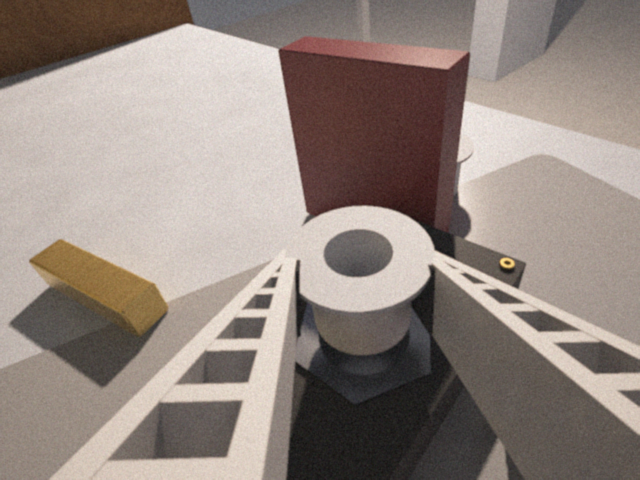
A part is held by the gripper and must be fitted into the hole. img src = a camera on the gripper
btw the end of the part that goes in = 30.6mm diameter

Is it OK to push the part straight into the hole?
Yes. It's lined up and straight, so slide it straight in.
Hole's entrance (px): (363, 332)
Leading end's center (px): (362, 313)
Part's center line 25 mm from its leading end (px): (358, 258)
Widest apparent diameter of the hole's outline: 91 px
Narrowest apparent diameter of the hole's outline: 77 px
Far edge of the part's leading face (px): (359, 278)
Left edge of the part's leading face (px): (315, 315)
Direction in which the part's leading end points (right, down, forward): [0.11, 0.74, 0.66]
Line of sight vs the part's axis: 37°
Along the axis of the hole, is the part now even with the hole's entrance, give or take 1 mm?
No
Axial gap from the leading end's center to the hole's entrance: 10.7 mm
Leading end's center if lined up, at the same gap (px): (361, 313)
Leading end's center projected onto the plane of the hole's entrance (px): (363, 332)
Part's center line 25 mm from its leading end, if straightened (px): (357, 258)
